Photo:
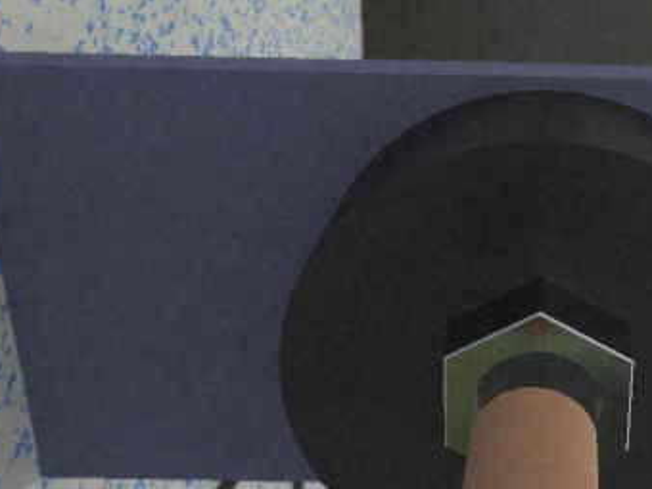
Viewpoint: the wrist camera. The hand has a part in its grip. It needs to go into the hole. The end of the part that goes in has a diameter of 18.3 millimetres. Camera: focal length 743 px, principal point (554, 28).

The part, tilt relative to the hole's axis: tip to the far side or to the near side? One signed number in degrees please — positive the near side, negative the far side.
-1

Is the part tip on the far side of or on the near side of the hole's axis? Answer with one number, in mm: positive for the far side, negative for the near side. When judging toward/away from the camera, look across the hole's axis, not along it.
-9.6

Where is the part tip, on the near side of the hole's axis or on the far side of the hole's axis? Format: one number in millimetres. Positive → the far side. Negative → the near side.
-9.6

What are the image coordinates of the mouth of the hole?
(537, 406)

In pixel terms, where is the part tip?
(534, 440)

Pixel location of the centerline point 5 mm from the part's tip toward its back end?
(532, 468)

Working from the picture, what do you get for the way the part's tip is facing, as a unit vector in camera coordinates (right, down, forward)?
[0.02, -0.25, 0.97]

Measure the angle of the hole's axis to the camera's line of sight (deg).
42 degrees

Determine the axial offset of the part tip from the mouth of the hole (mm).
17.2 mm

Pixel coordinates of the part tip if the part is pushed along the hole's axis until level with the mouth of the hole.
(536, 359)
